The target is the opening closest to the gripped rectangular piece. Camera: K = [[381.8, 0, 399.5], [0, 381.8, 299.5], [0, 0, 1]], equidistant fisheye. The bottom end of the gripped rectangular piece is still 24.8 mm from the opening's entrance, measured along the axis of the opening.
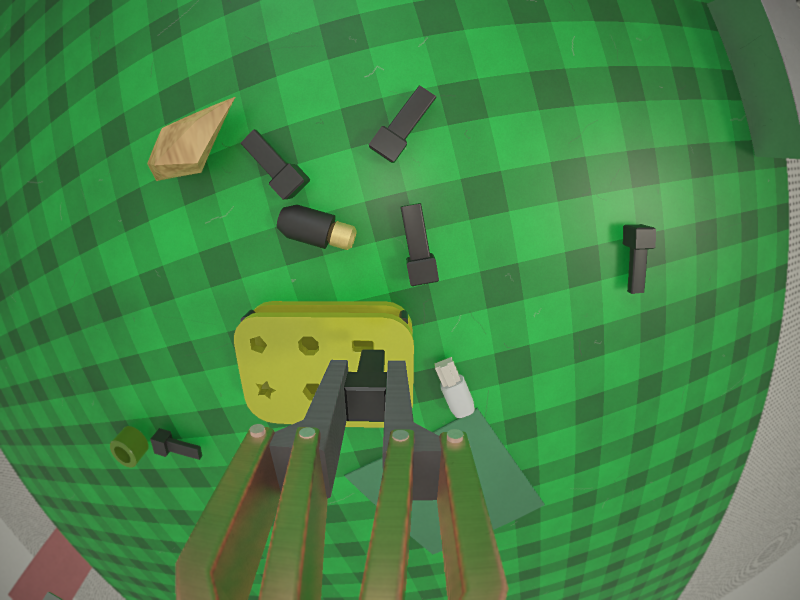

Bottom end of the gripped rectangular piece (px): (373, 355)
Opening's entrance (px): (362, 346)
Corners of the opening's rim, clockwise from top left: (351, 341), (373, 341), (373, 352), (352, 352)
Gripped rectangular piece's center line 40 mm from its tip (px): (366, 401)
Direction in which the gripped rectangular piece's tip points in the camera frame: [0.00, -0.31, 0.95]
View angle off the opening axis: 26°
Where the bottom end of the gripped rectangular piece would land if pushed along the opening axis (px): (376, 335)
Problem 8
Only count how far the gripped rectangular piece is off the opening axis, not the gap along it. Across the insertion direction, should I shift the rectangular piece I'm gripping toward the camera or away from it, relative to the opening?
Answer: I should shift it away from the camera.
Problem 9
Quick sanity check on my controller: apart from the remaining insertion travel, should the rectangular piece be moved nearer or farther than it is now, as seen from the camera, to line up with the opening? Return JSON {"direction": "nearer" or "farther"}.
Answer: {"direction": "farther"}
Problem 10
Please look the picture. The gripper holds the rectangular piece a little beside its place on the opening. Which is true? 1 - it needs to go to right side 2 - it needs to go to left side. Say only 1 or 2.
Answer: 2
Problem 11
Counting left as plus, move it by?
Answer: 6.1 mm
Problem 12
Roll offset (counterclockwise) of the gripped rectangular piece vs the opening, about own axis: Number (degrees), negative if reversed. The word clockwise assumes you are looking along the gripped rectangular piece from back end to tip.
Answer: 0
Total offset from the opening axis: 10.3 mm
